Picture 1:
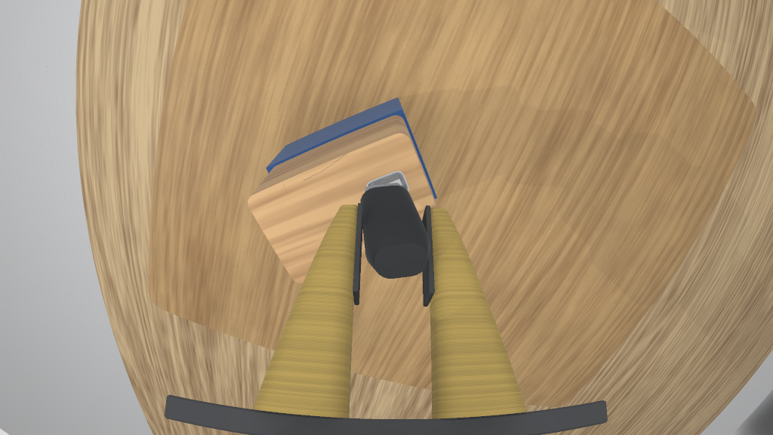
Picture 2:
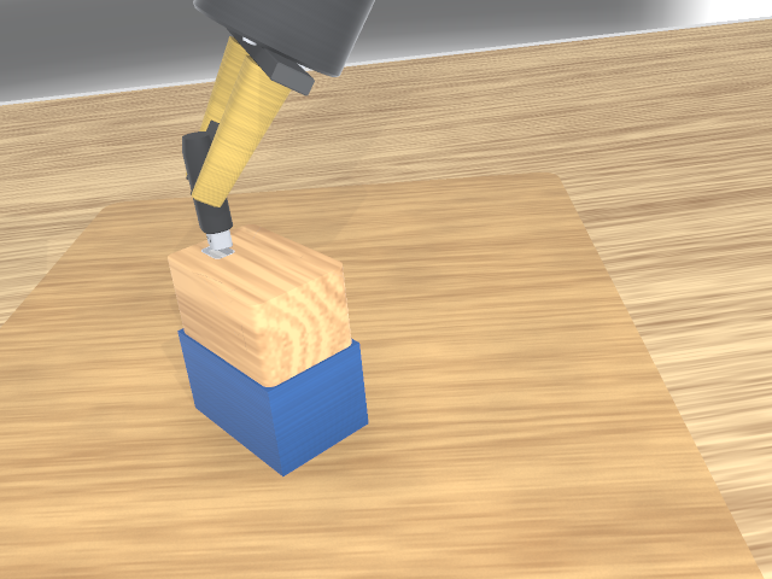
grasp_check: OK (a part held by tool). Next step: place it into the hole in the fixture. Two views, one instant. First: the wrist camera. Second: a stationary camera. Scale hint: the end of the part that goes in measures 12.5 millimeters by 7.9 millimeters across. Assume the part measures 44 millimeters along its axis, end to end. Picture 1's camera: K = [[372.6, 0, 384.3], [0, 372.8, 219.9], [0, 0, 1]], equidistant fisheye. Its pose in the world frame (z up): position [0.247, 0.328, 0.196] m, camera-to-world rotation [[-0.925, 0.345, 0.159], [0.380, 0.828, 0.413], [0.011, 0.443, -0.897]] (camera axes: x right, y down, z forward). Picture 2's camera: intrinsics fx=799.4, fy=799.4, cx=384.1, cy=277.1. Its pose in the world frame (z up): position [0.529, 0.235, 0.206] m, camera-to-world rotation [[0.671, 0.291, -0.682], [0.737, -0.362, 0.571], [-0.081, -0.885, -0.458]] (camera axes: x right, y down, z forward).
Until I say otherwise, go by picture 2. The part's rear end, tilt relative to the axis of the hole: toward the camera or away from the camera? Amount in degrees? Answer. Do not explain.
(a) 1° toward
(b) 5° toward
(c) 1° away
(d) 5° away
d

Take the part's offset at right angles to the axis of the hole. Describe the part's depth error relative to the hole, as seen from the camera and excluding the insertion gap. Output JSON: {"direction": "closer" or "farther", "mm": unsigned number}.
{"direction": "closer", "mm": 1}

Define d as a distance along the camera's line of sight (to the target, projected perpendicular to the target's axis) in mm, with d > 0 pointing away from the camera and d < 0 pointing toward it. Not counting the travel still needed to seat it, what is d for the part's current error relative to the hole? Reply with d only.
-1

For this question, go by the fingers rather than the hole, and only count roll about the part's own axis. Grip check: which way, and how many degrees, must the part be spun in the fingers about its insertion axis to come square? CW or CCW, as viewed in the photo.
CW 7°

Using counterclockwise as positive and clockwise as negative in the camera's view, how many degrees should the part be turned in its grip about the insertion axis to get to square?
-7°

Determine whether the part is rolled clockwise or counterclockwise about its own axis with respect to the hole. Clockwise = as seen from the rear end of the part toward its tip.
clockwise

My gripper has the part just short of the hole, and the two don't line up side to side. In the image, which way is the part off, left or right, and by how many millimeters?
Right, 1 mm

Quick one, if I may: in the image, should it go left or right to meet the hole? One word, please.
left
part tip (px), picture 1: (383, 194)
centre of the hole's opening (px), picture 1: (387, 187)
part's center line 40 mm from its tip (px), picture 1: (399, 252)
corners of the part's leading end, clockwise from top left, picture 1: (364, 186), (400, 182), (402, 203), (366, 207)
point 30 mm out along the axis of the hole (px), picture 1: (389, 227)
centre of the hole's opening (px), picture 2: (217, 251)
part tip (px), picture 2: (220, 244)
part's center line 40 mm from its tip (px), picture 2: (198, 146)
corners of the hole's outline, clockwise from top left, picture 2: (200, 250), (218, 243), (235, 251), (217, 259)
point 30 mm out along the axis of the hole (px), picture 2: (204, 180)
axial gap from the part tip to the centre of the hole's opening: 3 mm
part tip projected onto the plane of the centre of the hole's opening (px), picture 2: (221, 251)
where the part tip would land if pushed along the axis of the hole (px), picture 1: (383, 191)

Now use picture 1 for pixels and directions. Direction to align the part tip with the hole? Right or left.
right

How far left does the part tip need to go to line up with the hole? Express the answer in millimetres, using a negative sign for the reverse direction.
-2

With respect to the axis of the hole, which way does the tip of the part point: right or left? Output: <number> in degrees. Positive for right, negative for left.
-5
